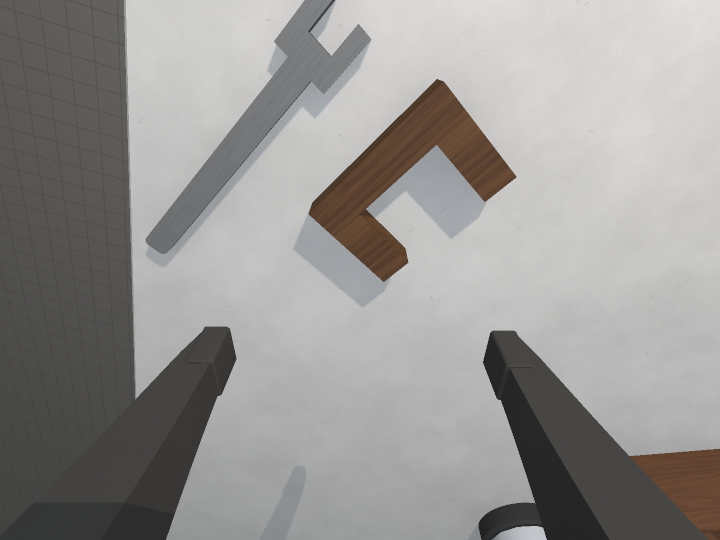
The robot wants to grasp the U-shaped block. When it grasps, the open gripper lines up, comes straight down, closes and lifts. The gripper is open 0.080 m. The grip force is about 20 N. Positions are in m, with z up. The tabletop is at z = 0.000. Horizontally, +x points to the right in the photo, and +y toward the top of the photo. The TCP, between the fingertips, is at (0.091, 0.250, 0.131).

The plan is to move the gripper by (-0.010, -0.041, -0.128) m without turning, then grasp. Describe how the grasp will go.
It slips out as the fingers close.

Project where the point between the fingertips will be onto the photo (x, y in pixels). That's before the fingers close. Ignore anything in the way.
(347, 260)

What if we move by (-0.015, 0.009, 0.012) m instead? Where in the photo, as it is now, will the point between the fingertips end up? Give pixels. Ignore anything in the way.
(305, 349)

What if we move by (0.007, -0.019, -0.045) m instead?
(377, 309)
